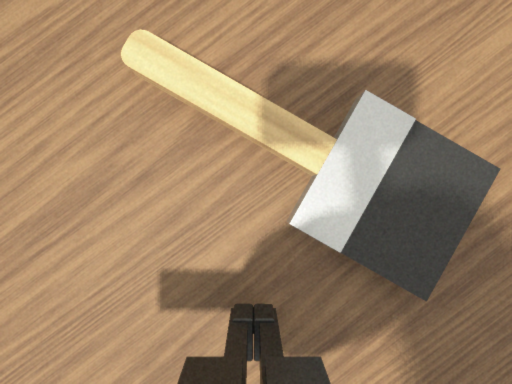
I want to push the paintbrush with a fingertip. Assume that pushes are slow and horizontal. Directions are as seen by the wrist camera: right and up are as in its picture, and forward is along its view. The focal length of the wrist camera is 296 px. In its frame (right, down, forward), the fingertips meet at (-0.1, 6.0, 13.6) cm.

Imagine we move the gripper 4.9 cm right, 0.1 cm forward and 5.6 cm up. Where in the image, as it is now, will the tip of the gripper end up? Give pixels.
(358, 200)

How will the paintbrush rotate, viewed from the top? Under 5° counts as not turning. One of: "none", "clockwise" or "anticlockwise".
anticlockwise

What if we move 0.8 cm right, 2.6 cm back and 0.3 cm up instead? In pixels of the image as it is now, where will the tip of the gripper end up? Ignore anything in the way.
(274, 344)
